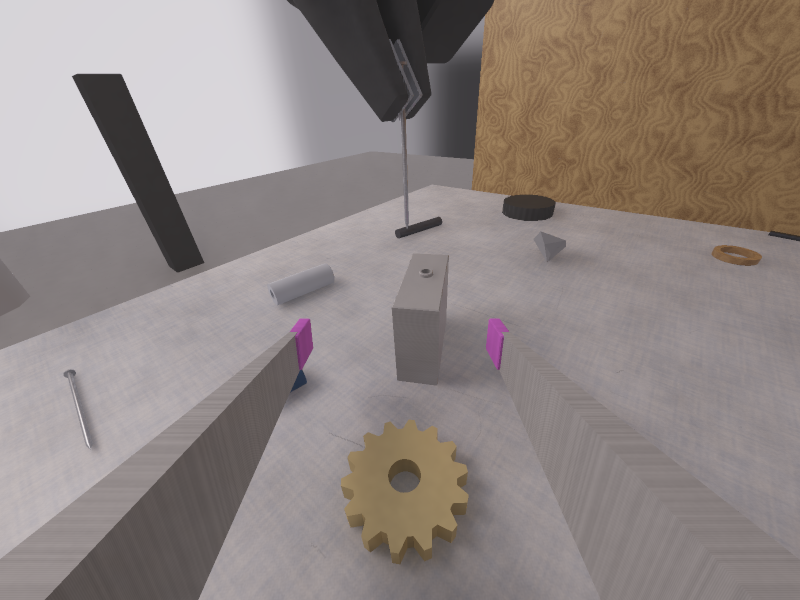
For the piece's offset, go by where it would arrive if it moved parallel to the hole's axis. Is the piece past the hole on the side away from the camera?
Yes
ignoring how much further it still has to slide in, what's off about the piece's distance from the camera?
it's too far
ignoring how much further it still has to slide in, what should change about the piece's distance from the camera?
make it closer
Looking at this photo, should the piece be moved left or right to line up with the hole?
It should be moved right.
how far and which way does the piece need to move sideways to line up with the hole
10 mm right
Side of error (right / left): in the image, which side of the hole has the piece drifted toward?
Left
